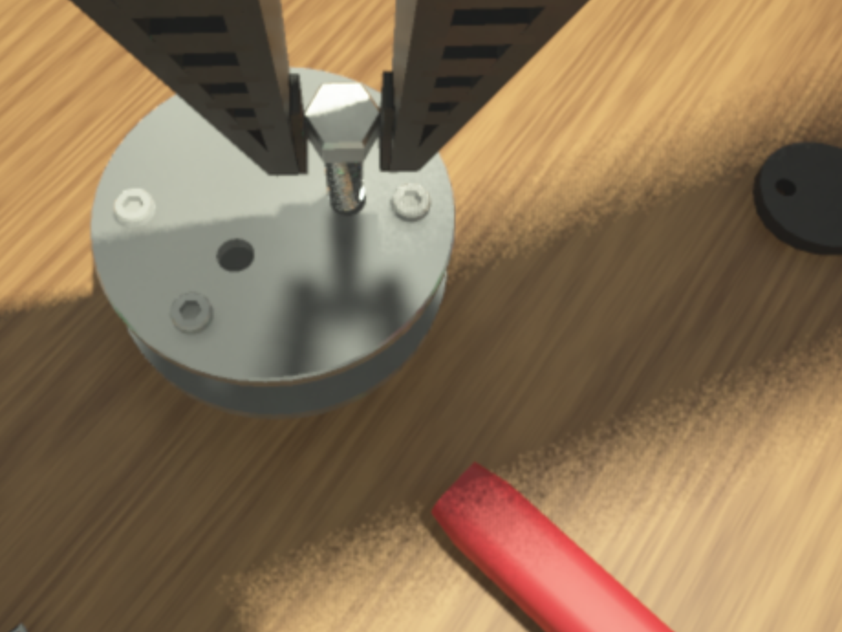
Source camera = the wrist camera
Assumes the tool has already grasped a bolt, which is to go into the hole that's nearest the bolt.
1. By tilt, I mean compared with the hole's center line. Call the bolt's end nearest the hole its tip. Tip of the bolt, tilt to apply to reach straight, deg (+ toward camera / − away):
12°
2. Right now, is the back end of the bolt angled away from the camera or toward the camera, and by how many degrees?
Toward the camera, 12 degrees
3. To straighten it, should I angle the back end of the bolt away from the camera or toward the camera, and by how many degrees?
Away from the camera, 12 degrees
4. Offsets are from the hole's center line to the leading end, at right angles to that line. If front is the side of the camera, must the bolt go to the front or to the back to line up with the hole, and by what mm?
To the back, 0.8 mm.
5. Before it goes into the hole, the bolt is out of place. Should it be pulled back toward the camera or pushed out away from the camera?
Pushed out
